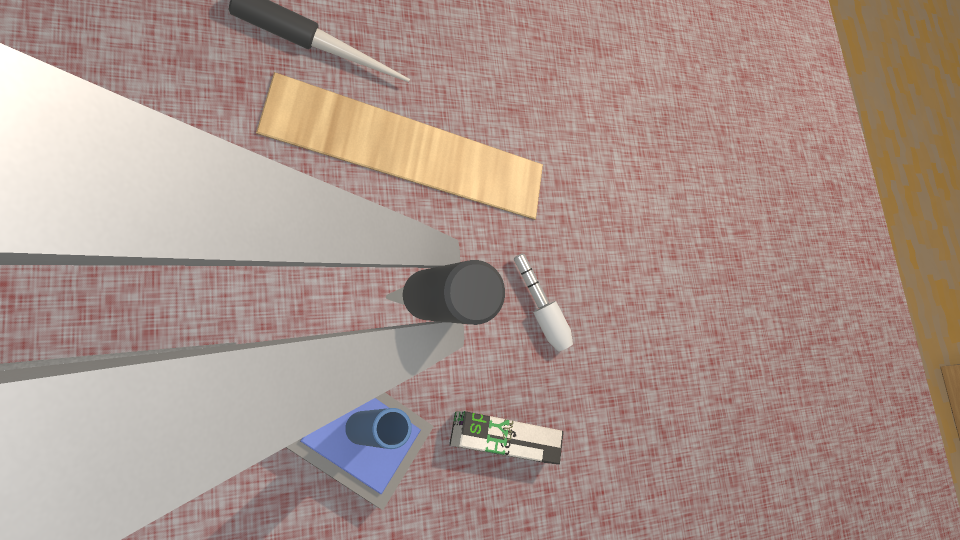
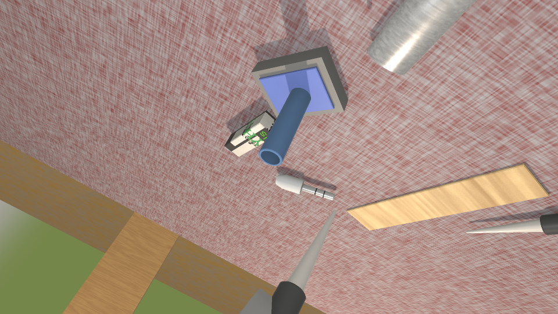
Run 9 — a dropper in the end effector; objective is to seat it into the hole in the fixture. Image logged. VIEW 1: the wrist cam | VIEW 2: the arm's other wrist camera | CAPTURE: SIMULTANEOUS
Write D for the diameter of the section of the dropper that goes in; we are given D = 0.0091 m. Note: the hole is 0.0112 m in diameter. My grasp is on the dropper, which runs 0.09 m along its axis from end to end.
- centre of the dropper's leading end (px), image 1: [388, 296]
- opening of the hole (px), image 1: [392, 428]
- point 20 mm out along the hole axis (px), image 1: [408, 428]
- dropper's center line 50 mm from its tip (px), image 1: [426, 294]
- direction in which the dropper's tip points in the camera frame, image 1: [-0.35, 0.05, 0.94]
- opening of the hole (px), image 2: [270, 157]
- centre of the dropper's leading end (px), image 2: [334, 210]
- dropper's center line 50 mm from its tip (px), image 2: [293, 288]
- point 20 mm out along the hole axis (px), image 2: [256, 186]
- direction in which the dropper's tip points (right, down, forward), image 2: [0.48, -0.61, 0.64]
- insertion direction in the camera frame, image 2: [0.35, -0.73, 0.59]
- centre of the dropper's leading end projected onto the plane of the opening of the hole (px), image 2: [339, 197]
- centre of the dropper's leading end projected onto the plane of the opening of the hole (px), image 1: [382, 301]
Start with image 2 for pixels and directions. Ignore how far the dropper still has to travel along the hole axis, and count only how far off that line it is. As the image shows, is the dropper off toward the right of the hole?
Yes
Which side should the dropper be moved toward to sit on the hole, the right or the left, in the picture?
left
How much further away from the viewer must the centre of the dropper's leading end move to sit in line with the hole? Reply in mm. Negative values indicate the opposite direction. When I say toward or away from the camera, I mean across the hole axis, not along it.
-11.3
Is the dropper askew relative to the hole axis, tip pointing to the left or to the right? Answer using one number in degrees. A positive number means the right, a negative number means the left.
+9
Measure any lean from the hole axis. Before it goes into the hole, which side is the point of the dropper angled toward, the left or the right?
It's angled toward the right.
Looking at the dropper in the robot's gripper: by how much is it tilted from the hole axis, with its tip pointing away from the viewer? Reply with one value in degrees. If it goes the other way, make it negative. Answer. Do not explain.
+5
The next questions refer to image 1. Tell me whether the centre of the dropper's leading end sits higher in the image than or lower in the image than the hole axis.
higher
